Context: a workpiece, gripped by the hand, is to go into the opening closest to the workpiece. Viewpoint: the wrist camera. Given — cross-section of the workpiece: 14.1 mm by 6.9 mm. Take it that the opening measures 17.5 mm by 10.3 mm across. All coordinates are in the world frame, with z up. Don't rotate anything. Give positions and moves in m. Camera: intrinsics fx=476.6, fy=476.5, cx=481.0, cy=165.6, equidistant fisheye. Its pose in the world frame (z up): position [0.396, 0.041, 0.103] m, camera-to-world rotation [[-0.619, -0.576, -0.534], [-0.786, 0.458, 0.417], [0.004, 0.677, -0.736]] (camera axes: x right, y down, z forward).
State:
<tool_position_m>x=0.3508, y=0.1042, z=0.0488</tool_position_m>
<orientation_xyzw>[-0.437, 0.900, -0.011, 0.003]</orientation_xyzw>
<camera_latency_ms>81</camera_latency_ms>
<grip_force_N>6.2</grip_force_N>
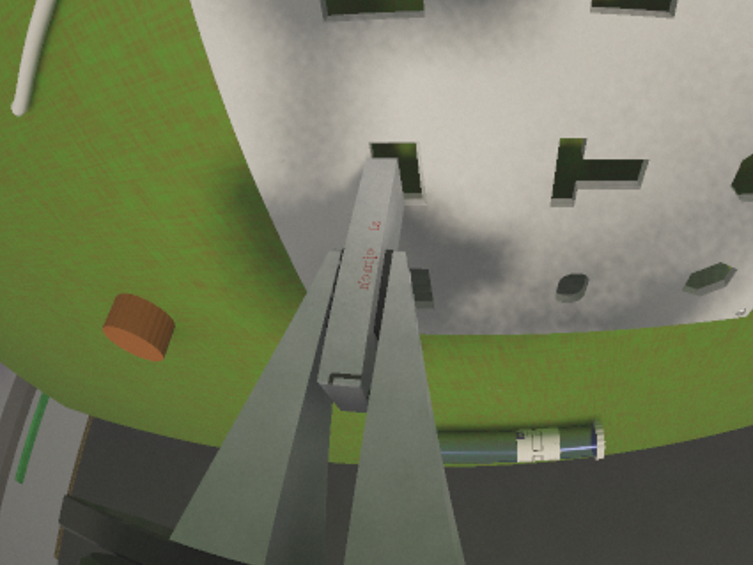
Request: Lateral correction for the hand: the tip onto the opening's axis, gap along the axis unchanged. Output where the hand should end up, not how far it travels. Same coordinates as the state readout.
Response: x=0.3505, y=0.1013, z=0.0488
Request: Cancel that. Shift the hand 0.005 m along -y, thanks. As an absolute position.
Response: x=0.3508, y=0.0992, z=0.0488
